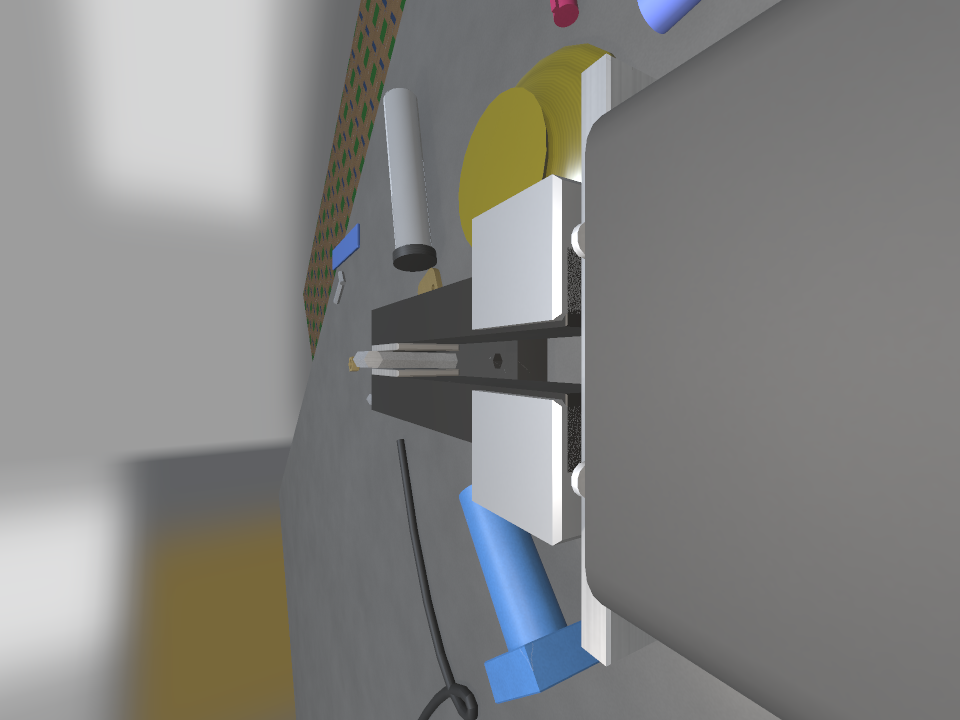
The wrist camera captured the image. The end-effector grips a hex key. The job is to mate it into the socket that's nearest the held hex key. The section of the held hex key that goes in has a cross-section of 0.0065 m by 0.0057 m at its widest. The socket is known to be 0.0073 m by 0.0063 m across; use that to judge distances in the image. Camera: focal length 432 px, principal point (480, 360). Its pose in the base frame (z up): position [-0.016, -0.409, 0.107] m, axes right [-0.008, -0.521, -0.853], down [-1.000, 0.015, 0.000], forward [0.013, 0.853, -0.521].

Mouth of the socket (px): (497, 361)
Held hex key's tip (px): (454, 360)
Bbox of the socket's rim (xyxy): [493, 353, 502, 368]
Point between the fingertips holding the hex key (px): (400, 360)
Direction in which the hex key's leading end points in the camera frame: [0.86, 0.02, 0.51]
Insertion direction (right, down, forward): [0.85, 0.00, 0.52]
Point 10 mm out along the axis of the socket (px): (476, 361)

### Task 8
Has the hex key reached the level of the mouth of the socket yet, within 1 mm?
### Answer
No
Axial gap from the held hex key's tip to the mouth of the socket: 20 mm

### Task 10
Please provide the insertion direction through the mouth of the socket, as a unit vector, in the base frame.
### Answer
[0.00, 0.00, -1.00]

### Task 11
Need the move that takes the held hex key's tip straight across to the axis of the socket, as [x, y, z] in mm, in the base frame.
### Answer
[-0.1, 0.1, 0.0]

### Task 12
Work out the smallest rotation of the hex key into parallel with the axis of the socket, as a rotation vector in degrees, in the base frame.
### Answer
[1, -1, 0]

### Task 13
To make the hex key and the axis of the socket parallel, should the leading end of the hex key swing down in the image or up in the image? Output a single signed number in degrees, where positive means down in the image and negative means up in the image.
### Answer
-1
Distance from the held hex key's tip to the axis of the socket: 0 mm
